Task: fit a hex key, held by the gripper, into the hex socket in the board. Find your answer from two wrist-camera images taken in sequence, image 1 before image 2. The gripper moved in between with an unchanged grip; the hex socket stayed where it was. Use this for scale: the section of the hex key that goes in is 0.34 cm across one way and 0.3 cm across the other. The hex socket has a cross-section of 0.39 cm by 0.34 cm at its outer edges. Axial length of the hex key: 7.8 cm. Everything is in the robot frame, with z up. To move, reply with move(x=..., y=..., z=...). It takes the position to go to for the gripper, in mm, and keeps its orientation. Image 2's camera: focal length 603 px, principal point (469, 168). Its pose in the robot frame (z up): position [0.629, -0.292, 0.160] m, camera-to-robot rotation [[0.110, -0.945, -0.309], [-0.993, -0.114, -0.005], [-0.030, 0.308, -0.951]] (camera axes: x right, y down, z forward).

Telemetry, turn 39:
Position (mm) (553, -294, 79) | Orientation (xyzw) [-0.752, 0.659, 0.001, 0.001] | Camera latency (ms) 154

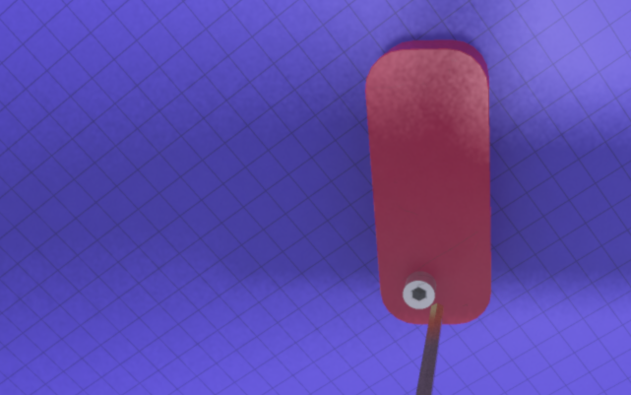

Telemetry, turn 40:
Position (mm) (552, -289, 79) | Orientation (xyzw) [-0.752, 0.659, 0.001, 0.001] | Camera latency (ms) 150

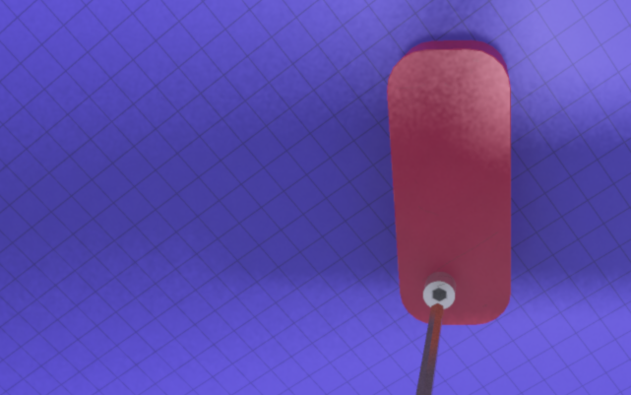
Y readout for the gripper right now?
-289

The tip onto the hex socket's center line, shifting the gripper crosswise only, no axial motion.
move(x=552, y=-289, z=79)

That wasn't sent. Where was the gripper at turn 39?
(553, -294, 79)

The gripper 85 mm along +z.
move(x=552, y=-289, z=164)

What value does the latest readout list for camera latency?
150 ms
